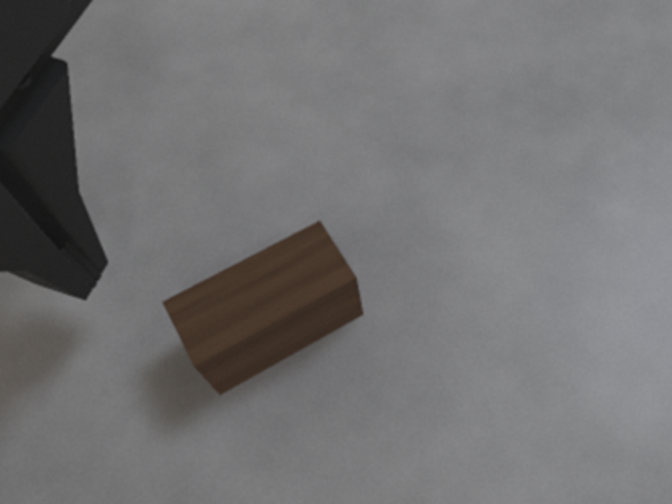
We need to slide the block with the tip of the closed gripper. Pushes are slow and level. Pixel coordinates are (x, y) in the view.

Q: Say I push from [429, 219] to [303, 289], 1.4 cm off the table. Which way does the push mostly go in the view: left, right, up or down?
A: left

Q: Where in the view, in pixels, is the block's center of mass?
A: [269, 308]

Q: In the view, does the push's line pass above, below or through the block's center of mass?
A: Through it

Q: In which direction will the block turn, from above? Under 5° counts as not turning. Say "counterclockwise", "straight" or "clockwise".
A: straight
